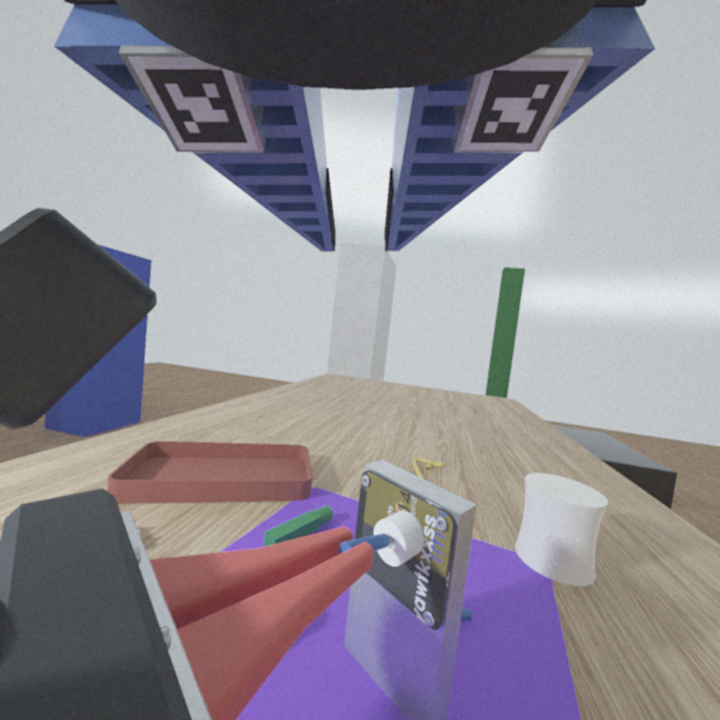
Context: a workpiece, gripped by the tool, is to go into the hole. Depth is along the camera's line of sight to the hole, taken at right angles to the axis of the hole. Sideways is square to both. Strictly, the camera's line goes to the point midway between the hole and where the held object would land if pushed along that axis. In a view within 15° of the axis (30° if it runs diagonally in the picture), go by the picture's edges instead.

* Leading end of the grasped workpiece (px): (383, 540)
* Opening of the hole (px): (389, 542)
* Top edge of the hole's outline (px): (385, 535)
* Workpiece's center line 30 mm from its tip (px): (347, 550)
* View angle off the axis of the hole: 48°
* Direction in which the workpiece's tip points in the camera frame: [0.55, 0.30, 0.78]
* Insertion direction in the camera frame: [0.71, 0.04, 0.70]
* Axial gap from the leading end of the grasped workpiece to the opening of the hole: 6.0 mm
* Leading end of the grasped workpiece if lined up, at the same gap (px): (381, 546)
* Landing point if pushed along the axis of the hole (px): (391, 536)
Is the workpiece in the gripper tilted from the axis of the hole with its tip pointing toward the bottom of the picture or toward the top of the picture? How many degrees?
Down, 6°
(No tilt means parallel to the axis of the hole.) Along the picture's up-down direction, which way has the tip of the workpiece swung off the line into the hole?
Downward
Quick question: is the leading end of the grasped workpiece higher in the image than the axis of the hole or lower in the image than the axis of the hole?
Higher
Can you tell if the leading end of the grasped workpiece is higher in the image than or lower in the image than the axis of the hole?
Higher
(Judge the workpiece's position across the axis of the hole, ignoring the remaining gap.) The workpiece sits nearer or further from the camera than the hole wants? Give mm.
Nearer, 3.6 mm.
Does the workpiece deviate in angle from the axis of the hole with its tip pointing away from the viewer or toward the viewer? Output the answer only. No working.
Away
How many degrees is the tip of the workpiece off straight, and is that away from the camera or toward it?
17°, away from the camera
